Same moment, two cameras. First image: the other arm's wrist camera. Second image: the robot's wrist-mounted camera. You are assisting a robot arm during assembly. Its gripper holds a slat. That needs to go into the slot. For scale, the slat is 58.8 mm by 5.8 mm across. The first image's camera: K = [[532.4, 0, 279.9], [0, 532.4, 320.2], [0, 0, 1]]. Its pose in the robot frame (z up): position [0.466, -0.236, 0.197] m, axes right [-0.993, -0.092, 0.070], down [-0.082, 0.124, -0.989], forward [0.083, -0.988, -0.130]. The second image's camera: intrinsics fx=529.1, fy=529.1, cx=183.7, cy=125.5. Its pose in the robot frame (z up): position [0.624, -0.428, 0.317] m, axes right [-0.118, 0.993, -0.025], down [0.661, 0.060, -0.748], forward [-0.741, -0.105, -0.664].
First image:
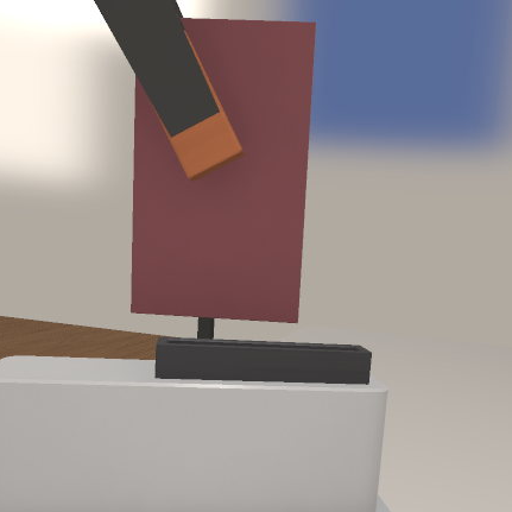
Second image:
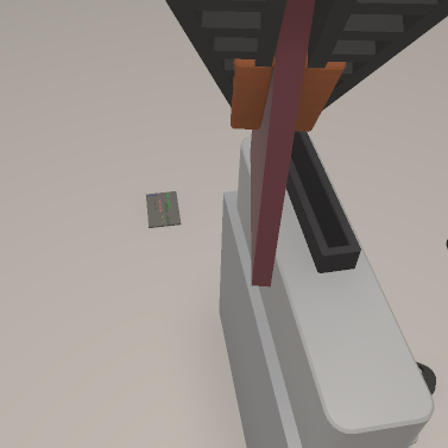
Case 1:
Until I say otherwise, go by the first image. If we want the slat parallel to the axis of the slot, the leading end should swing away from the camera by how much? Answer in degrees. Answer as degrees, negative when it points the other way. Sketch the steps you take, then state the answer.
If it were straight, the slat would be seen about 82° from end-on
It's seen about 83° from end-on
Its top leans 83 - 82 = 1° away from the camera, so its leading end points towards the camera
Answer: 1
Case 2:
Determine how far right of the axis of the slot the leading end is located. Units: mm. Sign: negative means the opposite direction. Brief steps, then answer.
Leading end at [215, 317], slot at [265, 344]
Gap along the axis ≈ 4.8 mm
Pushed straight in, it lands at [214, 330]
Its miss has a component of 51.4 px left
Scale that way ≈ 2.99 px/mm
Offset = 51.4 / 2.99 = 17.2 mm
Answer: -17.2
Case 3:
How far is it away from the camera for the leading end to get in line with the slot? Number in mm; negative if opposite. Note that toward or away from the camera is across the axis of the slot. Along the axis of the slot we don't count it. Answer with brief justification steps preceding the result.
The first image: leading end at [215, 317], slot at [265, 344]
The second image: leading end at [259, 210], slot at [310, 180]
Let g be the gap along the axis, d the offset away from the first image's camera, and s the offset to the right in the first image
s ≈ -17.2 mm
In the first image it looks 8.5 mm out along the axis: 0.98 g + 0.18 d + 0.01 s = 8.5
In the second image it looks -15.1 mm across the axis (right is positive): -0.94 d - 0.35 s = -15.1
Solving: g = 4.7 mm, d = 22.5 mm
Answer: -22.5
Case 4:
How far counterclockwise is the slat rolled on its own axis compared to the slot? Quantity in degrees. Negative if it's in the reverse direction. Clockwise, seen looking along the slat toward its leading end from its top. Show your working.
Across its leading end, its midline runs from [133, 312] to [298, 322]
Matched to the slot, that would run from [129, 314] to [296, 320]
So it's rolled about 13° clockwise
Answer: -13
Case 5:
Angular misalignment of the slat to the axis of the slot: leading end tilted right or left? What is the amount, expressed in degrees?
Right, 1 deg
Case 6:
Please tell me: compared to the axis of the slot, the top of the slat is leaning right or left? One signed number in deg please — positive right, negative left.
-1
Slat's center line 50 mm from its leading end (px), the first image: [220, 172]
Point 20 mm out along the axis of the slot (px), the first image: [269, 281]
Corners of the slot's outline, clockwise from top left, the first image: [168, 338], [353, 346], [360, 350], [167, 343]
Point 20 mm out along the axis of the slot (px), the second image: [318, 141]
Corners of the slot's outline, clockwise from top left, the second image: [280, 128], [296, 126], [349, 244], [328, 247]
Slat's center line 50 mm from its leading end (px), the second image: [271, 99]
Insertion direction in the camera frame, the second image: [0.03, 0.75, 0.66]
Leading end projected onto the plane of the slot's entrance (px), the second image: [258, 219]
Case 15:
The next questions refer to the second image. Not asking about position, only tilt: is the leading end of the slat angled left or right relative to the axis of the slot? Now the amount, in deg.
0 deg
